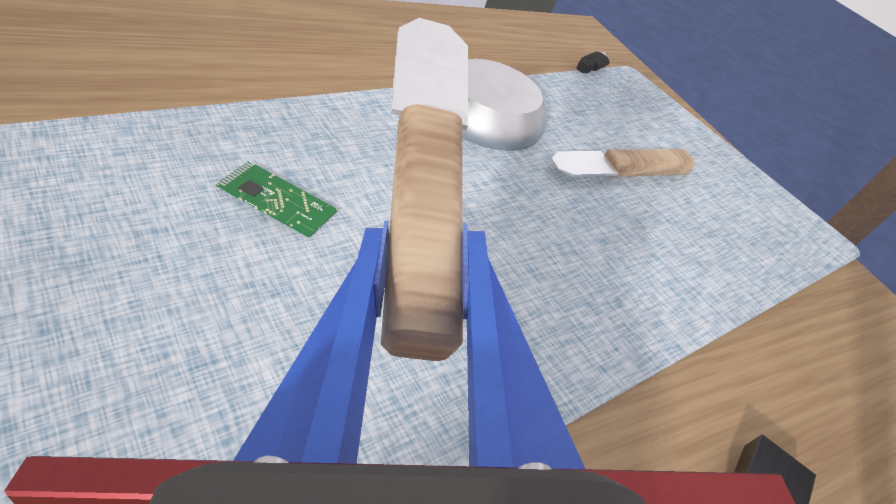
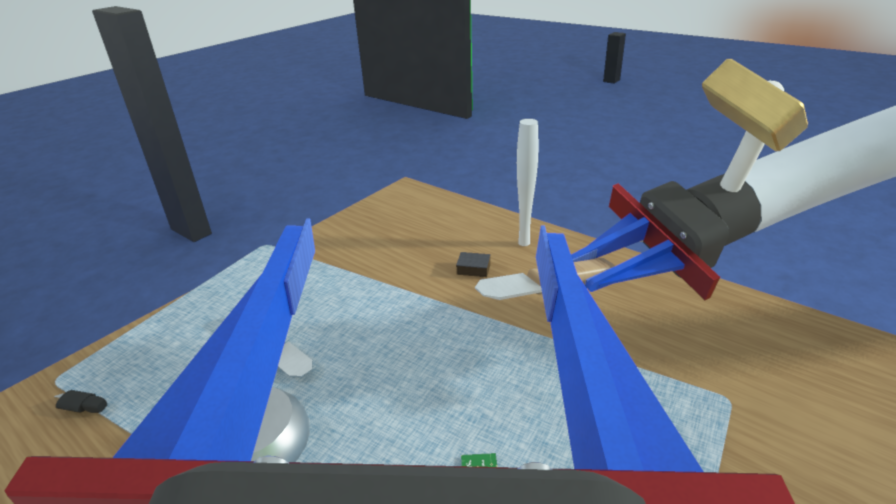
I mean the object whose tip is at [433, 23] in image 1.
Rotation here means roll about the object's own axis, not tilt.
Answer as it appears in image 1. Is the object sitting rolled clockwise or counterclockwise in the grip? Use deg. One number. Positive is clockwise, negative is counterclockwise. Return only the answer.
15
